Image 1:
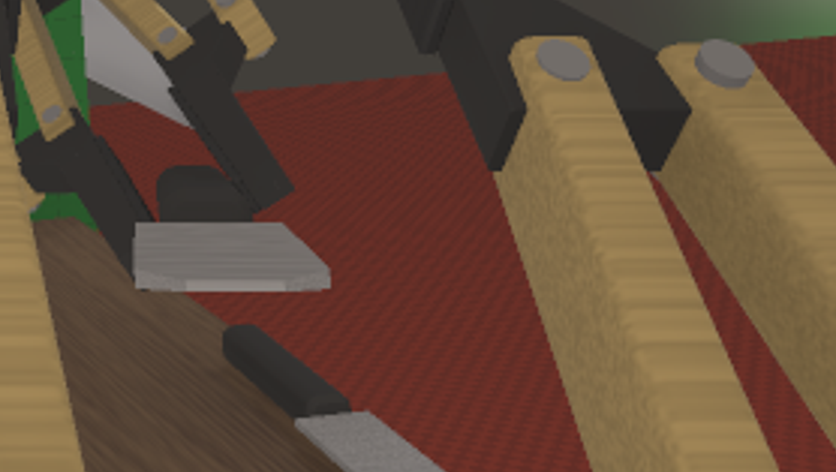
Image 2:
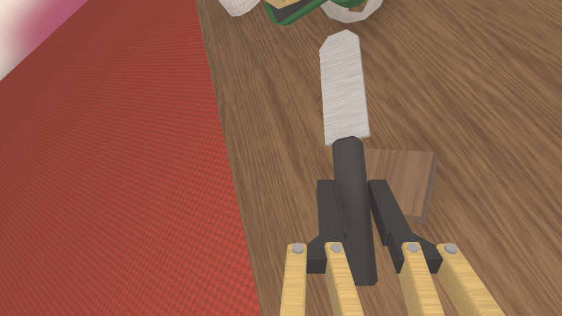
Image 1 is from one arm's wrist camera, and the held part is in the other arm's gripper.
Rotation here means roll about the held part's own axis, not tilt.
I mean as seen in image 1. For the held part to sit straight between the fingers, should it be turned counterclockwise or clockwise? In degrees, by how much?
31.5° counterclockwise
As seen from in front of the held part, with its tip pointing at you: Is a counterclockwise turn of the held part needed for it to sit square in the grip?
Yes
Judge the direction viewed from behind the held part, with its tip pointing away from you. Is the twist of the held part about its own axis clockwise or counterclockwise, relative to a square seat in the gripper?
Counterclockwise
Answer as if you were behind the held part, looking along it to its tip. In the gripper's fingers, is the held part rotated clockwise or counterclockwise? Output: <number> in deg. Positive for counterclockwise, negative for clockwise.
31.5
